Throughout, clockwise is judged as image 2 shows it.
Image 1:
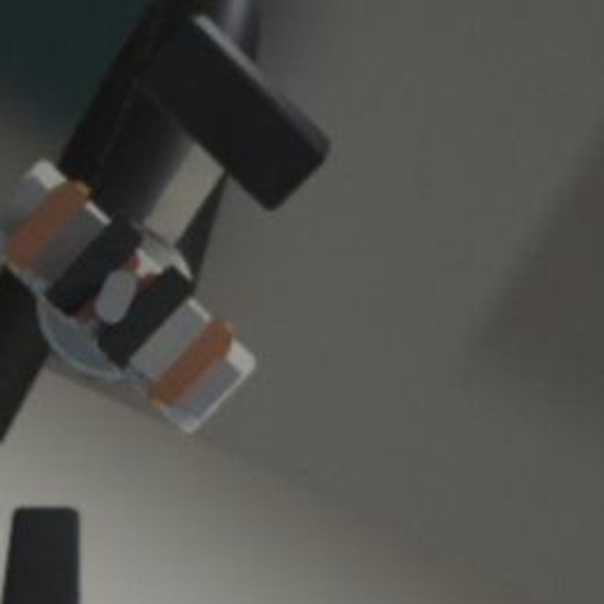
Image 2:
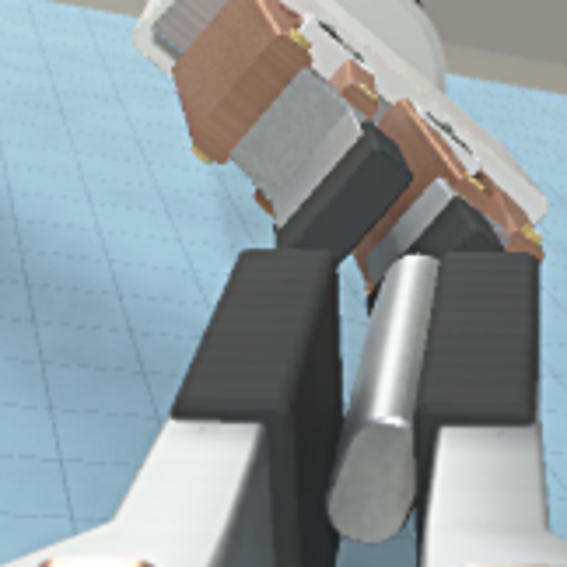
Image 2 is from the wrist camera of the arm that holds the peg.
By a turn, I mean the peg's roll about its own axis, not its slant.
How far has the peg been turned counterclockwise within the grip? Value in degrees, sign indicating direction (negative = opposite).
-20
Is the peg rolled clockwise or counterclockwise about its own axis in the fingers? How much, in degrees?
20 degrees clockwise
